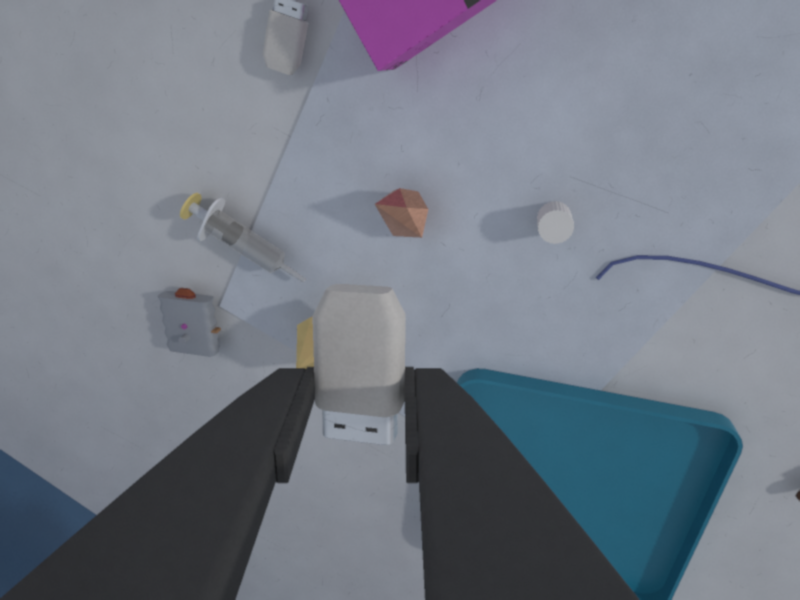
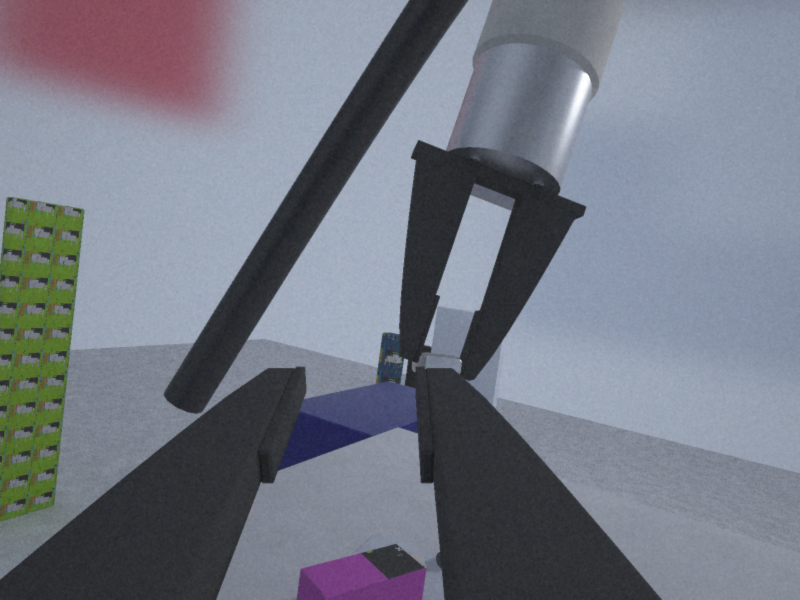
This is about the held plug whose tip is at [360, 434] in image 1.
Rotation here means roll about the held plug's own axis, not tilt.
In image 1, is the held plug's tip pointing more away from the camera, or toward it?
away

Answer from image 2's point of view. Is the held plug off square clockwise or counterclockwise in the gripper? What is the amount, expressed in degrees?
counterclockwise, 12°

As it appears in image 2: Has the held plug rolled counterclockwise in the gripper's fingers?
yes
